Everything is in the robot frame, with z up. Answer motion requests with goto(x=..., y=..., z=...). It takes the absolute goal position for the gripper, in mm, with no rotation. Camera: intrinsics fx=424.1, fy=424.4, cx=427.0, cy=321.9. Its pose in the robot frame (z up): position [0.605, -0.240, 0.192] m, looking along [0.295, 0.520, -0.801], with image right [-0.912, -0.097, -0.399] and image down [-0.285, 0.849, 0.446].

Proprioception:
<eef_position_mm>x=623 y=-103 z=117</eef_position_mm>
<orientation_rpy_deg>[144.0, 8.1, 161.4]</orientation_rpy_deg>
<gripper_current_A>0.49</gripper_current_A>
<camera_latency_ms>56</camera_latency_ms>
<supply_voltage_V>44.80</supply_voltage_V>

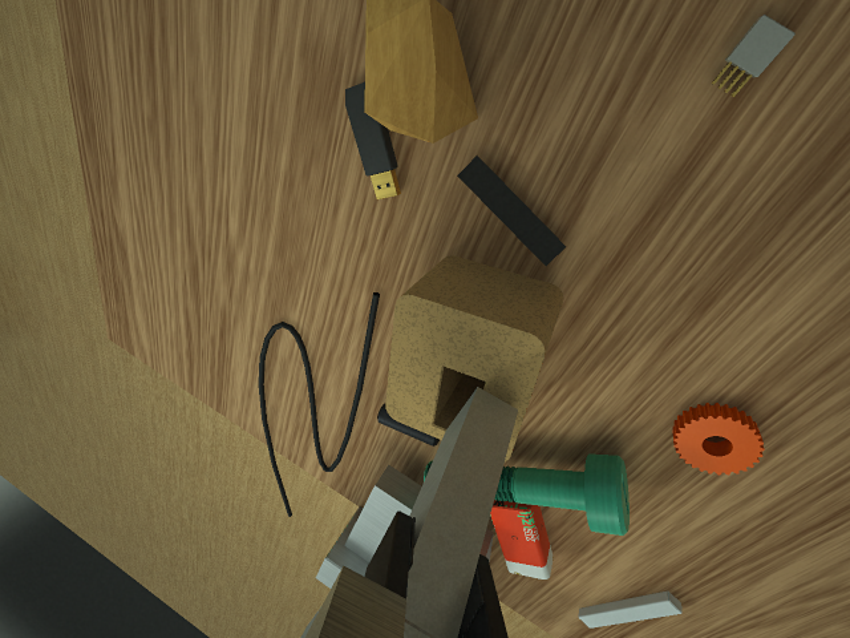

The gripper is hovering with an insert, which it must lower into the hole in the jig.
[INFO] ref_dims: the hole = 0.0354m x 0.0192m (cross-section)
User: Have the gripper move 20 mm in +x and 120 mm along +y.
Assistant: goto(x=643, y=17, z=117)
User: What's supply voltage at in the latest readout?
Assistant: 44.80 V
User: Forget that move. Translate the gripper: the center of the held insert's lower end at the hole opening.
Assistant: goto(x=635, y=-104, z=113)
